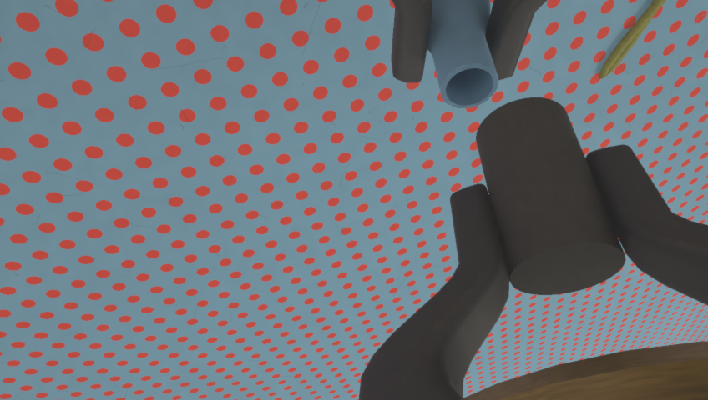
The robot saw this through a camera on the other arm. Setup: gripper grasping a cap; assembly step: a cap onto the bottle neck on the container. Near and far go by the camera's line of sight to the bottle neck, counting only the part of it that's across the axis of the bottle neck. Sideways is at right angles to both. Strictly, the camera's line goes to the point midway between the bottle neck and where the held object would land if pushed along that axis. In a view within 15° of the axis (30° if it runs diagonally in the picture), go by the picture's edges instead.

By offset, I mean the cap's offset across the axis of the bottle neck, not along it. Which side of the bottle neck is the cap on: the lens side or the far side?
the far side
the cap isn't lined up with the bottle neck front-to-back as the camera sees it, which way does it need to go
forward, toward the camera
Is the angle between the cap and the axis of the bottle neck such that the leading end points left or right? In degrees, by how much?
Right, 1°
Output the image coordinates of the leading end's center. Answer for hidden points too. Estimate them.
(520, 130)
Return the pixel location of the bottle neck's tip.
(469, 87)
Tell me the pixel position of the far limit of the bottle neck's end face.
(476, 107)
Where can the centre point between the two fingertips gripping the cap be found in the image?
(536, 180)
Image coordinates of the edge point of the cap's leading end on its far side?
(527, 156)
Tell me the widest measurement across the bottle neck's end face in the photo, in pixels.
60 px
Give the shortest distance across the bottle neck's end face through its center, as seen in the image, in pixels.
43 px
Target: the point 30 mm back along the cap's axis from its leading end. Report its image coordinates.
(564, 267)
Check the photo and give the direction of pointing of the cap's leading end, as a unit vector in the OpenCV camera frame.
[-0.03, -0.81, 0.59]
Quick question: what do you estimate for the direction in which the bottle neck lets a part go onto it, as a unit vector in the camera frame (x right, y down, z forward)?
[-0.04, -0.80, 0.60]
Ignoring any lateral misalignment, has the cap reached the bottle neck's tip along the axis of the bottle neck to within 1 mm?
No
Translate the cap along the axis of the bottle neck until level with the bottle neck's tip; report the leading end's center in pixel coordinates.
(511, 102)
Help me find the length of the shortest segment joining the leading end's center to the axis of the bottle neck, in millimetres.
10.3 mm
